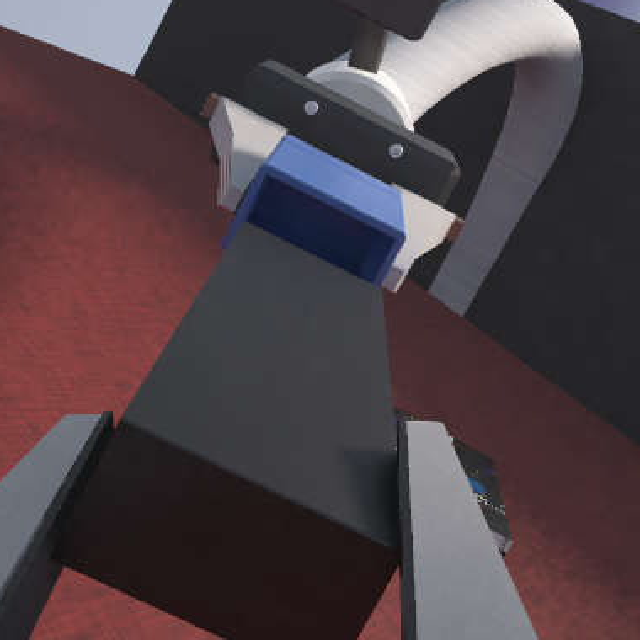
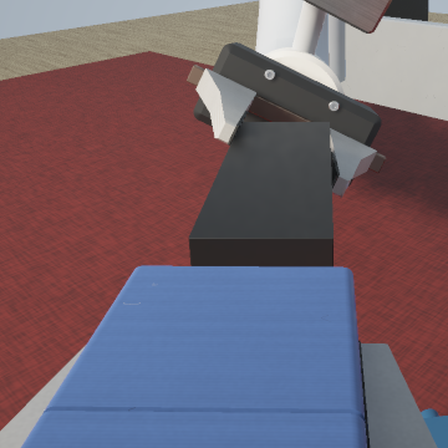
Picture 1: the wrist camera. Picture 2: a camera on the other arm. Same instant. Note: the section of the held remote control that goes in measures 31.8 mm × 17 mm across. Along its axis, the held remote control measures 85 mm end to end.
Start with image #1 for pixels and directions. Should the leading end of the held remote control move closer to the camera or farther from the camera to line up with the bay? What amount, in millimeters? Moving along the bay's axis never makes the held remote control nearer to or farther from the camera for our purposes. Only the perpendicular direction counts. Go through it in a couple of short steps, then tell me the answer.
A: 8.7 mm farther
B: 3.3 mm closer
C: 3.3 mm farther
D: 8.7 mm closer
Image #1: tip at (294, 290), bay at (313, 241)
Image #2: tip at (262, 272), bay at (245, 325)
Let g be the gap along the axis, d the offset away from image #1's camera, and s the offset to the right in image #1
s ≈ -0.8 mm
In image #1 it looks 10.6 mm out along the axis: 0.3 g + 0.95 d + 0.01 s = 10.6
In image #2 it looks 11.6 mm out along the axis: 0.57 g - 0.82 d - 0.04 s = 11.6
Solving: g = 25.0 mm, d = 3.3 mm
Answer: B
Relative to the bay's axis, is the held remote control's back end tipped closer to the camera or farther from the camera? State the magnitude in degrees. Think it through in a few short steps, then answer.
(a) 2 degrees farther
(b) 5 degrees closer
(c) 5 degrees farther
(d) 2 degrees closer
If it were straight, the held remote control would be seen about 21° from end-on
It's seen about 19° from end-on
Its back end leans 21 - 19 = 2° closer to the camera, so its tip points farther from the camera
Answer: d
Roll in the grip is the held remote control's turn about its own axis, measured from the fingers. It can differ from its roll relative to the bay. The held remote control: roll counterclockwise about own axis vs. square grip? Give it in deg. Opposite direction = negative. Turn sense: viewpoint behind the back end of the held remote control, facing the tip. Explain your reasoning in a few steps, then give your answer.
Across its tip, its midline runs from (225, 256) to (363, 324)
Square in the fingers, that would run from (217, 289) to (371, 291)
So it's rolled about 26° clockwise
Answer: -26
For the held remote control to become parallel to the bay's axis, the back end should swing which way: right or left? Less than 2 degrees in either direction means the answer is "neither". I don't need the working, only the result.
neither
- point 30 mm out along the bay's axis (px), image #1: (300, 285)
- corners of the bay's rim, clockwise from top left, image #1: (266, 173), (396, 238), (358, 308), (230, 244)
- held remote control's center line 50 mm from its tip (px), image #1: (267, 399)
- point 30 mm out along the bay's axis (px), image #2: (263, 248)
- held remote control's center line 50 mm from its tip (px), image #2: (278, 183)
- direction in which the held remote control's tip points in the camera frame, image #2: [0.00, 0.30, -0.95]
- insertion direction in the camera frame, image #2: [-0.01, 0.26, -0.97]
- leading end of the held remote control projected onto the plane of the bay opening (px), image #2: (247, 341)
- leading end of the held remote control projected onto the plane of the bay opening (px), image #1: (306, 253)
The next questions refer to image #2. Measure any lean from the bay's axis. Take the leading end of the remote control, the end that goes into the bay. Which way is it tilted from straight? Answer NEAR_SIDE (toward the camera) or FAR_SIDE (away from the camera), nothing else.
FAR_SIDE
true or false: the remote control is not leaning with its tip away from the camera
false
